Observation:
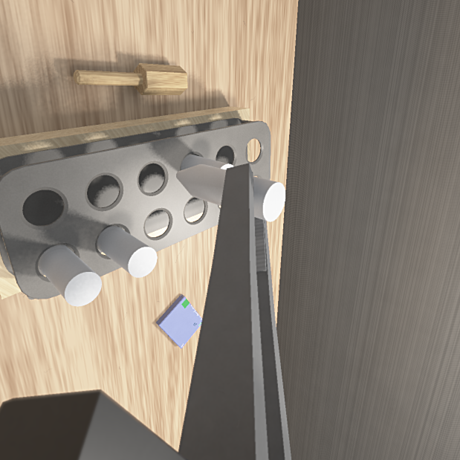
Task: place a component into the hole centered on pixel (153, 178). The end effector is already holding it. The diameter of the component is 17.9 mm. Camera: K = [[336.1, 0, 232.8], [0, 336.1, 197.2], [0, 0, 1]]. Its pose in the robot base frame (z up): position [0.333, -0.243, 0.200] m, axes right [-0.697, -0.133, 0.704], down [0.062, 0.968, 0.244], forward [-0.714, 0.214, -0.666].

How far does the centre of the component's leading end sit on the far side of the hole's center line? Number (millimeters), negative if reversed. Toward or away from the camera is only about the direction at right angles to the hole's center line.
-10.0
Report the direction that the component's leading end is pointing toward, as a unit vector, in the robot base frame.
[0.09, 0.01, -1.00]
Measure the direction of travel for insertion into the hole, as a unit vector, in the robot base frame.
[0.00, 0.00, -1.00]
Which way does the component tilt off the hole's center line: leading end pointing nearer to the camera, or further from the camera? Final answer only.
nearer
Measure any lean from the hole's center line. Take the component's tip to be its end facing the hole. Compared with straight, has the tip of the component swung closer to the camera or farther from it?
closer
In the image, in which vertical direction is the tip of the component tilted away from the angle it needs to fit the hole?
Down
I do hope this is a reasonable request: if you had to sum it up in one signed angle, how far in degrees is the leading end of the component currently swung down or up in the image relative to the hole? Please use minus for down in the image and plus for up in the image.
-2.0°
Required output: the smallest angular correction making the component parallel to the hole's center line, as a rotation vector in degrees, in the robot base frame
[0, 5, 0]
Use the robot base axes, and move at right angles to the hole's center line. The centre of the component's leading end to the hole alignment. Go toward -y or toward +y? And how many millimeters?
+y, 9.9 mm
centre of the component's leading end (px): [179, 175]
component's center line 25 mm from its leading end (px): [211, 184]
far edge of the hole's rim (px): [165, 182]
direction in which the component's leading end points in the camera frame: [-0.77, -0.23, 0.60]
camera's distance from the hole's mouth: 22.4 cm
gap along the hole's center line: 36.4 mm
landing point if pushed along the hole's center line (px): [144, 163]
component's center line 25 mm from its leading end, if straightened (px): [208, 185]
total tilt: 5.4°
